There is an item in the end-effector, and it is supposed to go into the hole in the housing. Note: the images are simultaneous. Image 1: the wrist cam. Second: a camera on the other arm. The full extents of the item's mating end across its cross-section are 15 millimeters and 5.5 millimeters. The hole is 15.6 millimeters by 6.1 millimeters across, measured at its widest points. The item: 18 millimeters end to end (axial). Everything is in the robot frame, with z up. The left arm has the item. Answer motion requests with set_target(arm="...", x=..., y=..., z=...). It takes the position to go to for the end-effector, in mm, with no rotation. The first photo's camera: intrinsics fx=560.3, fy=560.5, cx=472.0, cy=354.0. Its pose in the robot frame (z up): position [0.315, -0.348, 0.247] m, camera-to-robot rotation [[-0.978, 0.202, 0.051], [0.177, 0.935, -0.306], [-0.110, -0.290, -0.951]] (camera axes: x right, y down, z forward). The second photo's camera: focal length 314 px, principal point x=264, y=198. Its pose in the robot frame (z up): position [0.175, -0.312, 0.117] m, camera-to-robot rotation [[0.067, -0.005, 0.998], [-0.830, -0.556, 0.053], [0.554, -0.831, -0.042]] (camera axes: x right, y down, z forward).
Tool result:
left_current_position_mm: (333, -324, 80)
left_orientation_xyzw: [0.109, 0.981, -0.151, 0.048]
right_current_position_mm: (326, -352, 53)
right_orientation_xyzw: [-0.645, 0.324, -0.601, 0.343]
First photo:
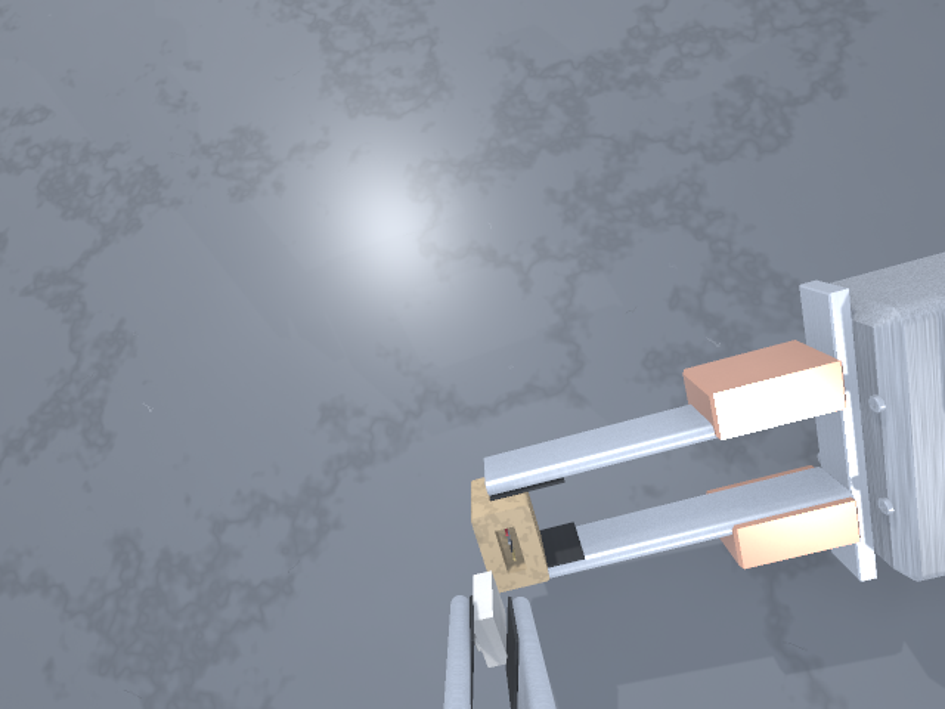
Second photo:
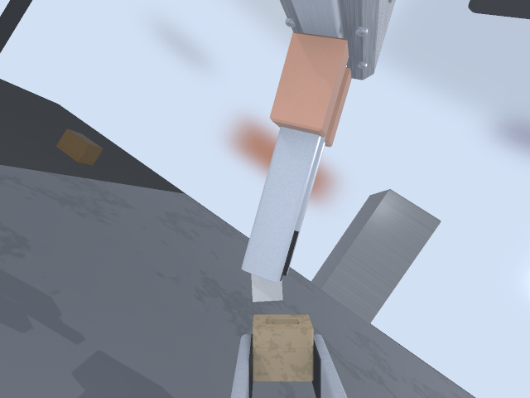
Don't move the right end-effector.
set_target(arm="right", x=326, y=-352, z=53)
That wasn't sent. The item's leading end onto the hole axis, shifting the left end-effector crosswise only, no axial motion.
set_target(arm="left", x=325, y=-330, z=84)
